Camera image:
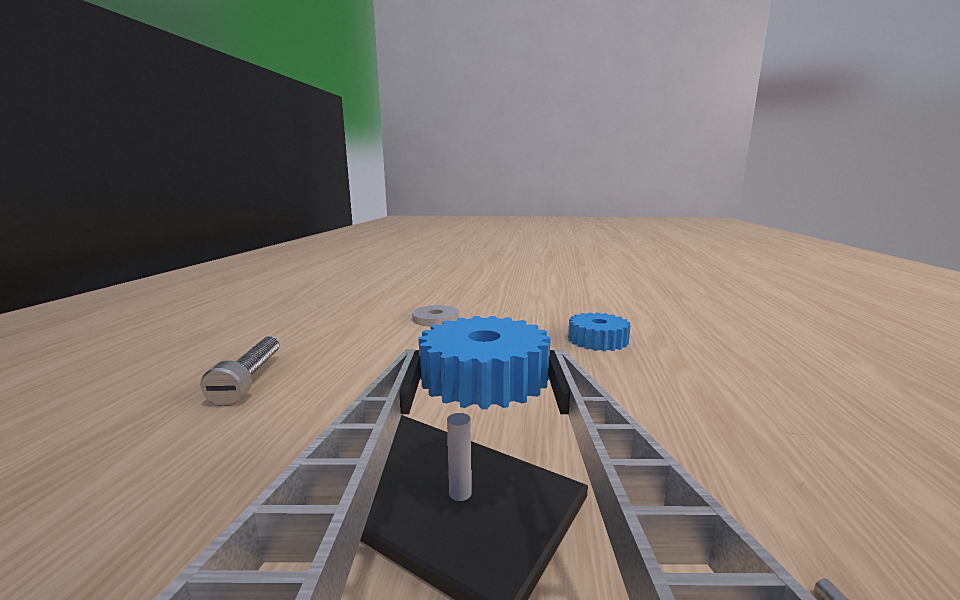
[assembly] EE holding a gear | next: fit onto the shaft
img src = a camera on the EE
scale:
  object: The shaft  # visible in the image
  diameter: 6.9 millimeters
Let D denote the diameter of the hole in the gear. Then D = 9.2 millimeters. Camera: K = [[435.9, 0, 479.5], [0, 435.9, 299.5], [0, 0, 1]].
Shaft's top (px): [458, 418]
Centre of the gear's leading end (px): [484, 376]
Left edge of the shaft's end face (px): [446, 419]
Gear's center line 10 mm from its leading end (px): [484, 344]
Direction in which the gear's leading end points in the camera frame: [0.01, 0.96, 0.27]
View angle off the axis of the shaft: 59°
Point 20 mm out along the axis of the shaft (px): [457, 355]
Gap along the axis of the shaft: 12.2 mm
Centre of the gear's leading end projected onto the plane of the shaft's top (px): [484, 414]
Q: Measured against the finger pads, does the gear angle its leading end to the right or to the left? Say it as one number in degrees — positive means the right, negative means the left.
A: 0
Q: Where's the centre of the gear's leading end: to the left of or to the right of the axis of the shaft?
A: Right
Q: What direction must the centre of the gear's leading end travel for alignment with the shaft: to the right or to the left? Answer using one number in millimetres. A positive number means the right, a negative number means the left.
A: -7.7
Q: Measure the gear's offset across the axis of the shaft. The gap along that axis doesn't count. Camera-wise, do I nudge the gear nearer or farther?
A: nearer
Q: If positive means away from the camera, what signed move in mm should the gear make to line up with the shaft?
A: -2.4 mm
